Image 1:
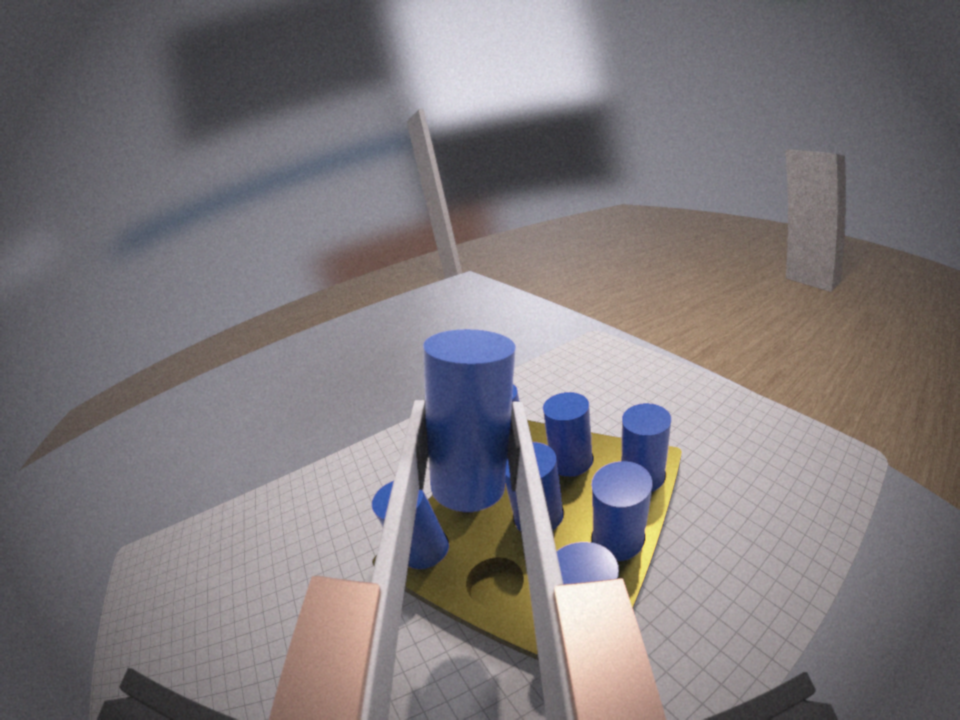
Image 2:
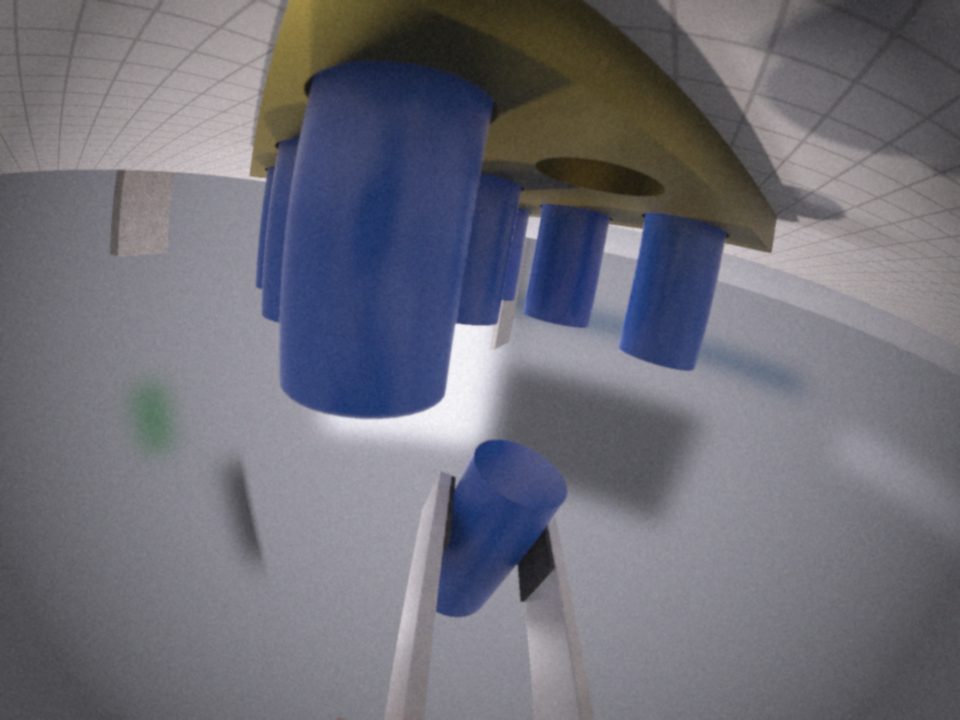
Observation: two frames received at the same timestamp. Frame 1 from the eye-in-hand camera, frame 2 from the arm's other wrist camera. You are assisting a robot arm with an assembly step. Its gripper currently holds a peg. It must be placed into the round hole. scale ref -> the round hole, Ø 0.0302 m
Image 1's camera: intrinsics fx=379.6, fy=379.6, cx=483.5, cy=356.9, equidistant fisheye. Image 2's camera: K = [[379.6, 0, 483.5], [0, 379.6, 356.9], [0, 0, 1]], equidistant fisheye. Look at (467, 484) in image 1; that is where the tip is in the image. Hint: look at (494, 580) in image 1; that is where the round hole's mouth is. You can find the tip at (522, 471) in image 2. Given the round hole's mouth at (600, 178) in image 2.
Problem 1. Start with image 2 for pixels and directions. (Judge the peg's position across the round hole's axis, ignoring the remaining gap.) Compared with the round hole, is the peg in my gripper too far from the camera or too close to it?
It's too close to the camera.
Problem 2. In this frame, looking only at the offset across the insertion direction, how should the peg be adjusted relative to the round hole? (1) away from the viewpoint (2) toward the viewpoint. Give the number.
1
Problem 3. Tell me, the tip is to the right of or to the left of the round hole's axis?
left
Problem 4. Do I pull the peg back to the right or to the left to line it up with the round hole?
right
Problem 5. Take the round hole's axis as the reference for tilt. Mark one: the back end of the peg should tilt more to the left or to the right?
right
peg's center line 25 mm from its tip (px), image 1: (468, 430)
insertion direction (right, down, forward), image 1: [0.20, 0.87, 0.45]
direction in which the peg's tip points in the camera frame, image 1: [-0.03, 0.92, 0.40]
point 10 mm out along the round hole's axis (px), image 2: (593, 219)
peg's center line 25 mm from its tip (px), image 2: (485, 530)
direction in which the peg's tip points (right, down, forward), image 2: [0.39, -0.86, -0.32]
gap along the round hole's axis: 75.7 mm
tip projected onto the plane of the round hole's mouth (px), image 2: (583, 174)
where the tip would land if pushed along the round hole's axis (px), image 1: (502, 580)
